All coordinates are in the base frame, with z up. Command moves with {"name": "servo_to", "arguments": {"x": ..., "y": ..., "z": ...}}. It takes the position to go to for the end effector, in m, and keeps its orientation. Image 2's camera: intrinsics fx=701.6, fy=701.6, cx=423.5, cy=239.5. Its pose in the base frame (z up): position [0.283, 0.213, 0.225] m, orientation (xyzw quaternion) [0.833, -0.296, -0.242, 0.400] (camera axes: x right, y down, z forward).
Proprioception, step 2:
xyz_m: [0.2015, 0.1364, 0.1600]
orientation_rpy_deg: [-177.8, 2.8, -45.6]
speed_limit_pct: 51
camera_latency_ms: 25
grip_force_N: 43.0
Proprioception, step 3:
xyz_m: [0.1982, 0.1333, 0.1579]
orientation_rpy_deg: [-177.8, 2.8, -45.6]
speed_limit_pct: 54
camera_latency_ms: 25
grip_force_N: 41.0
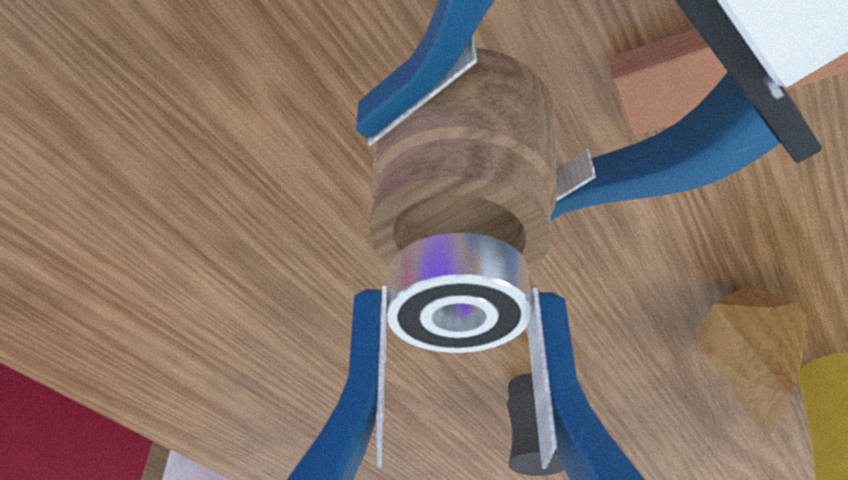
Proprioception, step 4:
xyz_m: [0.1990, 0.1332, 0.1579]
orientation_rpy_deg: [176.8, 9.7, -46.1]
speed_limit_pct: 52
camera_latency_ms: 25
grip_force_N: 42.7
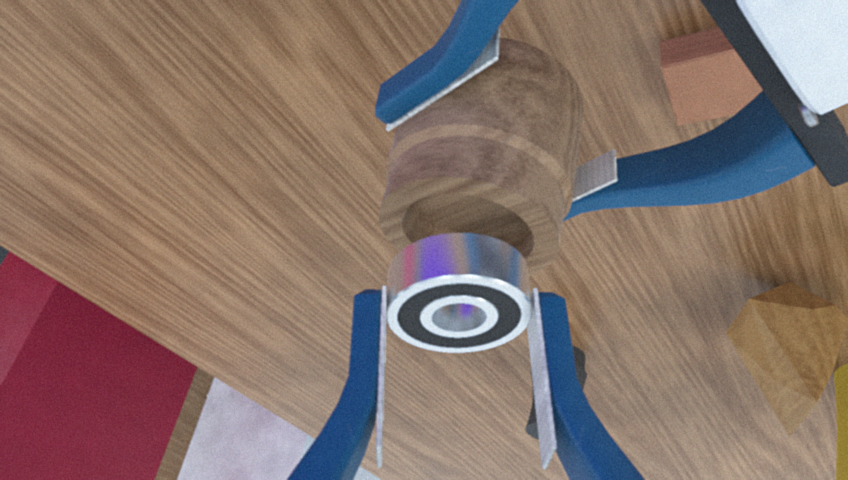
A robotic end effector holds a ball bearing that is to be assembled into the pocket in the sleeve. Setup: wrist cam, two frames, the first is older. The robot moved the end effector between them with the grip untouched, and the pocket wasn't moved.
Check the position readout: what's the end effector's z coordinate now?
0.1579

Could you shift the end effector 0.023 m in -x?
{"name": "servo_to", "arguments": {"x": 0.1760, "y": 0.1332, "z": 0.1579}}
